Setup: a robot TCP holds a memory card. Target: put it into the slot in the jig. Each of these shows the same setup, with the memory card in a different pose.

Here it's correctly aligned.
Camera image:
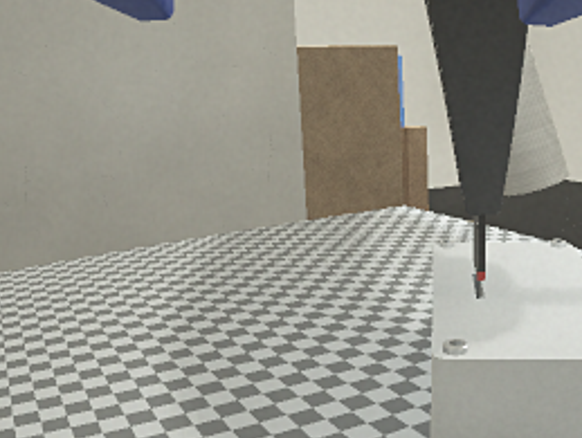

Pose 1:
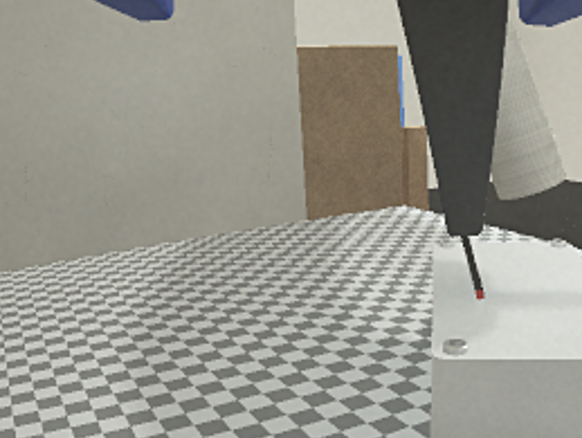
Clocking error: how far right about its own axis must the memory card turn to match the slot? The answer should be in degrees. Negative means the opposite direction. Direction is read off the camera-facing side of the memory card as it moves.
0

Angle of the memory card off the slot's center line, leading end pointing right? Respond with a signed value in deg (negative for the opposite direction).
15

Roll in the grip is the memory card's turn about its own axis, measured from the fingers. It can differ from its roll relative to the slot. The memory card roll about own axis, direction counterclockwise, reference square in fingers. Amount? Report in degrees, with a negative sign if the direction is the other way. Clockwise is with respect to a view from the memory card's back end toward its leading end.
0
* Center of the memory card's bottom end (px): (478, 287)
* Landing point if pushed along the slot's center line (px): (478, 288)
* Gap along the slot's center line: 0.4 mm

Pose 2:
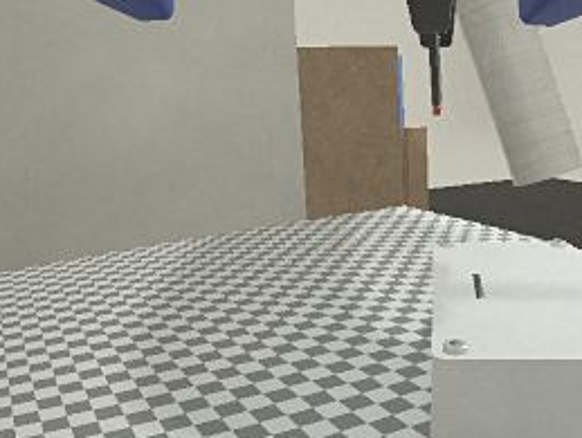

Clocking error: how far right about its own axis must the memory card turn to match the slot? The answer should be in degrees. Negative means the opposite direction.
3

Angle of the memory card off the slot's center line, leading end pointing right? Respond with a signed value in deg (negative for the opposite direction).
1

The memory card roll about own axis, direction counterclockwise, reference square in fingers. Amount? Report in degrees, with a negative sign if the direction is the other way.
0
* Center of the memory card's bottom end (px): (437, 108)
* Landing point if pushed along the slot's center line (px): (440, 286)
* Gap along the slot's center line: 53.6 mm

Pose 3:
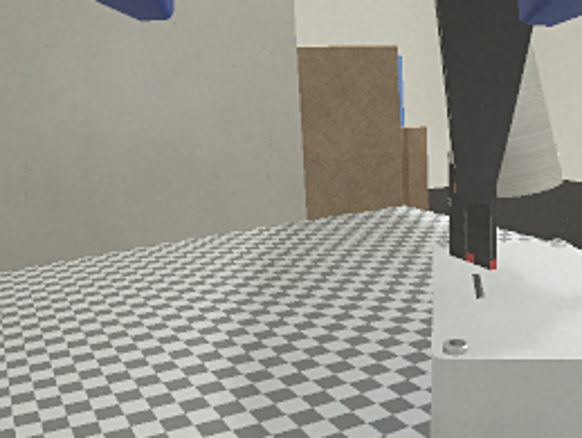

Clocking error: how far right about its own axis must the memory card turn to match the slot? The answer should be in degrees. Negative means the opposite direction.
-27

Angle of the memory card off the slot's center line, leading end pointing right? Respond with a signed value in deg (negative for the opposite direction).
0

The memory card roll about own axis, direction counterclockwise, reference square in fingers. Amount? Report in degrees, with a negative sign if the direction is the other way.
27
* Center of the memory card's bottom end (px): (471, 262)
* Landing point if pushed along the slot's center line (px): (471, 290)
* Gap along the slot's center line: 8.8 mm

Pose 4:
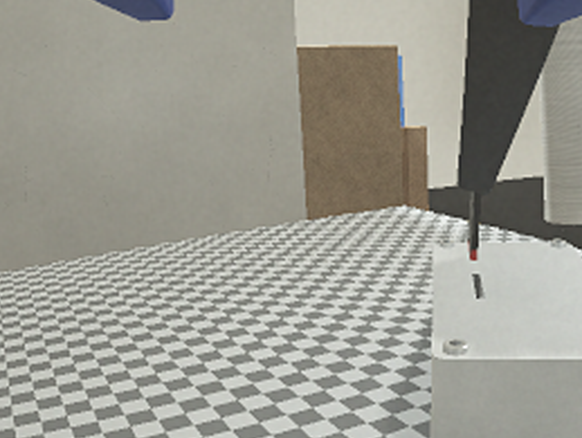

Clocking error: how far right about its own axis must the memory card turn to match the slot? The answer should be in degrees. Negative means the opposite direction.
1

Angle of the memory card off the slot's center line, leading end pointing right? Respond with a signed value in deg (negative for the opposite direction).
-4

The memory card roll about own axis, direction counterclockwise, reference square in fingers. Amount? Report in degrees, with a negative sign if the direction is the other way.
7
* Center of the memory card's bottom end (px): (472, 250)
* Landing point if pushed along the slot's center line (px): (471, 285)
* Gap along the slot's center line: 11.0 mm

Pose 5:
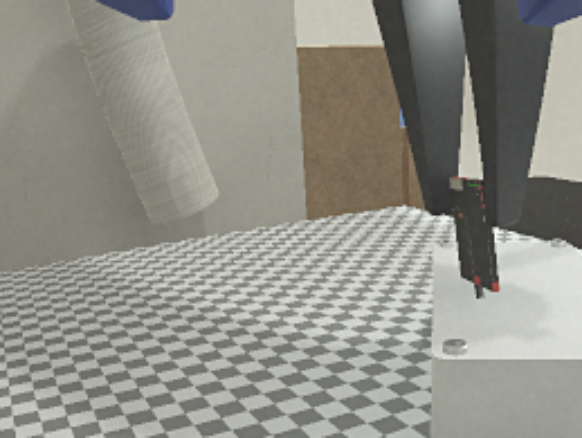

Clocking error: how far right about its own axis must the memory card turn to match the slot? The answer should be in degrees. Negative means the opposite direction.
-21

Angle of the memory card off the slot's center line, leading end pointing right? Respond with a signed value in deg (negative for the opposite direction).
7

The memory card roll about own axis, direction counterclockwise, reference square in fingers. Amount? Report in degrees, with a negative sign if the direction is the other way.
-21
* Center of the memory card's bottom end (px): (479, 284)
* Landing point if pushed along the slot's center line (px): (479, 287)
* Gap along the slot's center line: 1.2 mm

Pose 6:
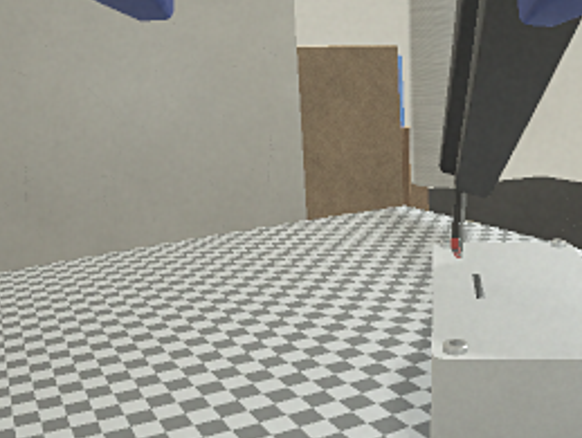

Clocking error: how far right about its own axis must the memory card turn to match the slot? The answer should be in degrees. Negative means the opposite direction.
6

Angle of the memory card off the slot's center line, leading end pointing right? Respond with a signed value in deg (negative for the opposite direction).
-4

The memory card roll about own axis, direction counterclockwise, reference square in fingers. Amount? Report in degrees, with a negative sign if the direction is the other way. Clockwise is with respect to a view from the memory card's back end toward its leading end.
-15
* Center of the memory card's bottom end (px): (456, 253)
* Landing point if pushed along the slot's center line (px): (456, 300)
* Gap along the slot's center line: 13.8 mm
